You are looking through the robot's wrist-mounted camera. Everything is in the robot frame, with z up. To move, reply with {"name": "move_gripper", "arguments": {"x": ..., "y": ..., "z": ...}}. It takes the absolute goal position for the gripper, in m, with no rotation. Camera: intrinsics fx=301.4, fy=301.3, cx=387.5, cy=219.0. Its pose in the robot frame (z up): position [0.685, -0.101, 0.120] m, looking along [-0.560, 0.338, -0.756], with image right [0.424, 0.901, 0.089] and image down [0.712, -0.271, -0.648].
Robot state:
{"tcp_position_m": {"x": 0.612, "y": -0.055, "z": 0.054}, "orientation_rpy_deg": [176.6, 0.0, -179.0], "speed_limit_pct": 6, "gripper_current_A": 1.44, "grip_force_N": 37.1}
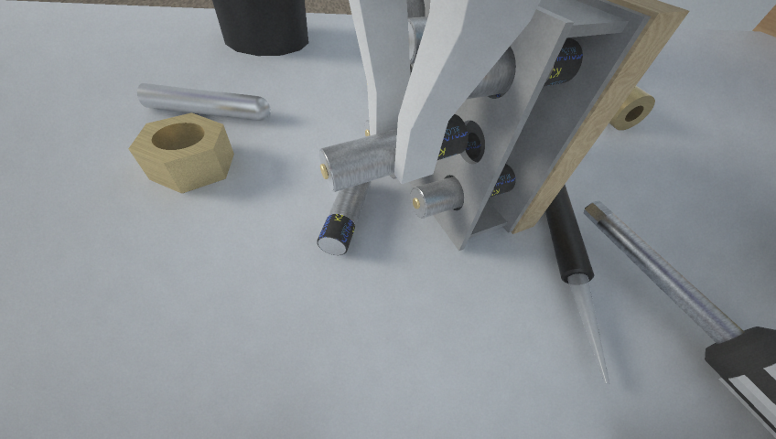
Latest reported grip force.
37.1 N

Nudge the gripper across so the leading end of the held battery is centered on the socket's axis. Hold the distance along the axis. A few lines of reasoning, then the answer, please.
Now at {"x": 0.612, "y": -0.055, "z": 0.054}
Move by {"x": 0.000, "y": 0.000, "z": -0.006}
x: 0.612 + 0.000 = 0.612
y: -0.055 + 0.000 = -0.055
z: 0.054 - 0.006 = 0.048
Answer: {"name": "move_gripper", "arguments": {"x": 0.612, "y": -0.055, "z": 0.048}}
